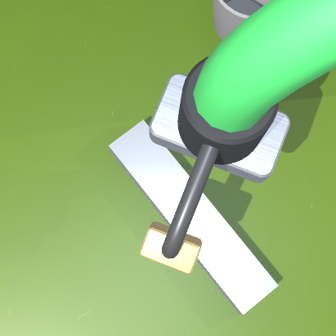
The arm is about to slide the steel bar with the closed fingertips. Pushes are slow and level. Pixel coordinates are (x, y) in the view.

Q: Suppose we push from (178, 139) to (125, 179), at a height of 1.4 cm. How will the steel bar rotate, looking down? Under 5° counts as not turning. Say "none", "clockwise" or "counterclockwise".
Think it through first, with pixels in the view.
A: In the view, it goes mostly left.
The center of mass is at (190, 215).
The push's line passes above the center of mass.
Pushing left, above the center of mass, turns it counterclockwise.
Answer: counterclockwise
